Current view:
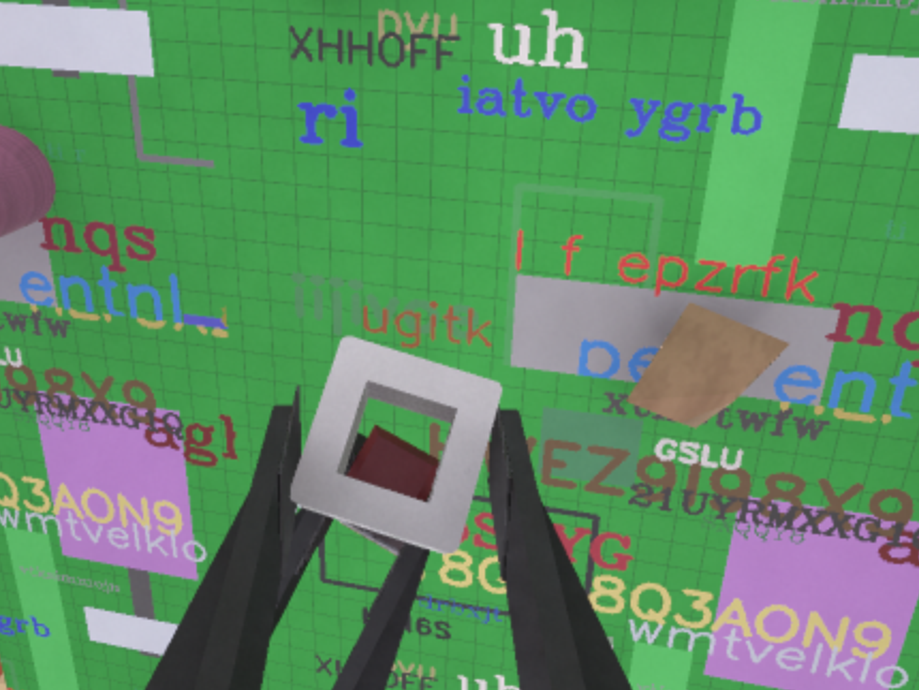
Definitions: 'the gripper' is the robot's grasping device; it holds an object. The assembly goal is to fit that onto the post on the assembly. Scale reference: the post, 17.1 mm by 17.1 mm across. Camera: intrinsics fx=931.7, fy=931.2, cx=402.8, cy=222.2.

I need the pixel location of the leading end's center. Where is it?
[396, 452]
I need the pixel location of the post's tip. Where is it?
[390, 478]
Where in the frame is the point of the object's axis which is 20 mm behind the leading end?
[397, 440]
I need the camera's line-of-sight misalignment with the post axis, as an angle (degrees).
5 deg
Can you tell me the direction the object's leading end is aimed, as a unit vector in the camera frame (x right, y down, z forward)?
[-0.02, 0.34, 0.94]
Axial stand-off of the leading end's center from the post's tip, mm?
Hard to tell from nearly end-on: about 0 to 16 mm. A side view would settle it.
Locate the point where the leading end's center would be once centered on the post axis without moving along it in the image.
[390, 477]
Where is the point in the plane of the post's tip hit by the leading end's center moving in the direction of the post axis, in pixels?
[396, 453]
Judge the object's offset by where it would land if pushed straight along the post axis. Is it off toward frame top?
Yes
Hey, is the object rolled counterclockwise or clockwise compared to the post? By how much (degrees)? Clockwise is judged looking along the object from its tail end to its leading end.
Counterclockwise, 11 deg
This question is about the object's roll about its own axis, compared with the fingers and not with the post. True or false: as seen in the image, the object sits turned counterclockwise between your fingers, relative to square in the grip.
False
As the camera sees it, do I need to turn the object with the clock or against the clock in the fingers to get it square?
against
